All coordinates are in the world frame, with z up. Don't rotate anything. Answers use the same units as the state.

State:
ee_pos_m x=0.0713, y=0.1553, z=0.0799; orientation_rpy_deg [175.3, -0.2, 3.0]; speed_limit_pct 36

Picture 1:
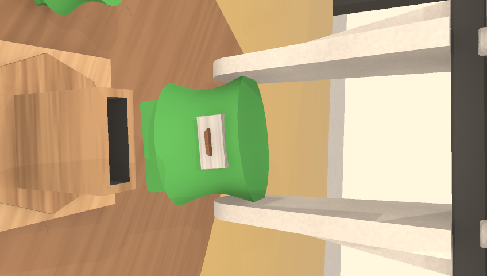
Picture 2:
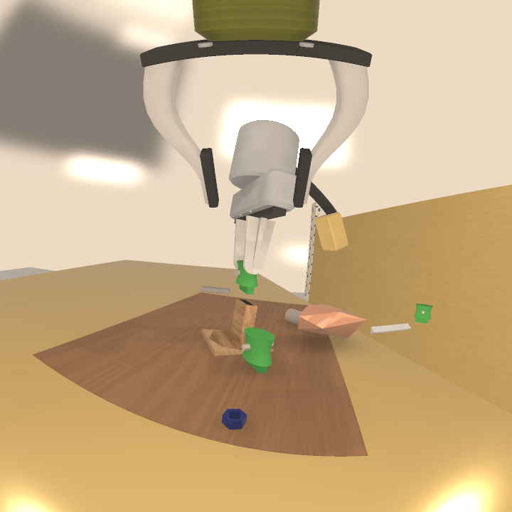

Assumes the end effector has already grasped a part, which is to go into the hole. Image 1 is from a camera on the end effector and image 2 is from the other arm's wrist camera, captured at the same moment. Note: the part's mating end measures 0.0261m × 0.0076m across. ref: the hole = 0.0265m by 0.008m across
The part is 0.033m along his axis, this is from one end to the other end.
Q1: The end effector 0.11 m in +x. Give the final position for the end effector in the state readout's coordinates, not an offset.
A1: x=0.1813, y=0.1553, z=0.0799
